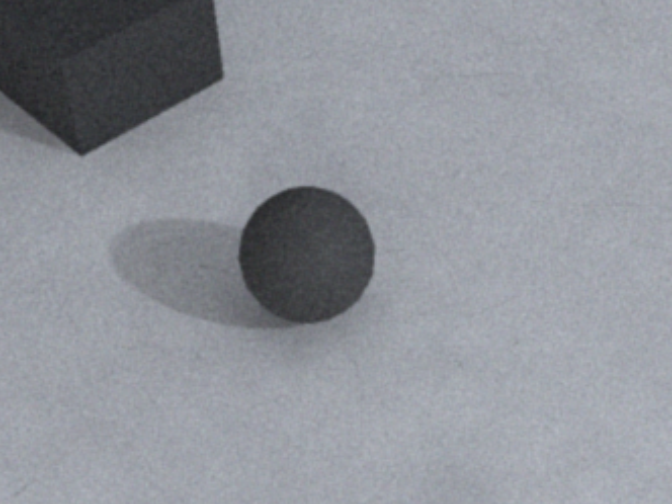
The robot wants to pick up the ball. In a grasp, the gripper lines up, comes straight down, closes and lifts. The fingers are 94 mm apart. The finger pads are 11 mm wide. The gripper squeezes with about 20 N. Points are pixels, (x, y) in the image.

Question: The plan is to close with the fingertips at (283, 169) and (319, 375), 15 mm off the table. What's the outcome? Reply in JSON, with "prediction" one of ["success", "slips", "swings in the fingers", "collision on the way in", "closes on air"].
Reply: {"prediction": "success"}
